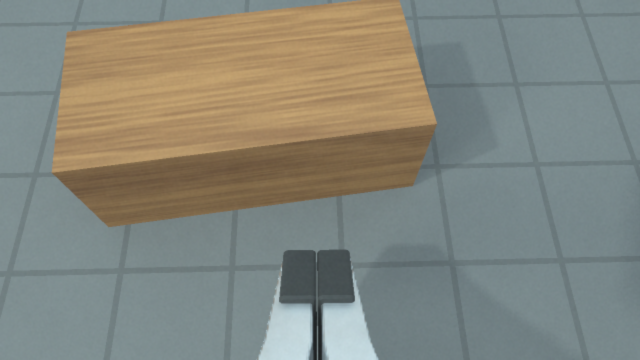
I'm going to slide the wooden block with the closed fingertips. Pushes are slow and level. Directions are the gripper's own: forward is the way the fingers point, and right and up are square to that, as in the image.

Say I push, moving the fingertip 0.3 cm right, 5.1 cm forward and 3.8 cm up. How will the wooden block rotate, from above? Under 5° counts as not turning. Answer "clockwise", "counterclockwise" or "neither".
counterclockwise

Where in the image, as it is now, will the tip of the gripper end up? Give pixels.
(326, 69)

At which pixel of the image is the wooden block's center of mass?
(250, 113)

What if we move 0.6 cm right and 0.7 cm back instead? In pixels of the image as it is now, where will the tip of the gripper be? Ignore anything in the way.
(344, 313)

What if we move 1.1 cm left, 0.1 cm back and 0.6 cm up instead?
(268, 271)
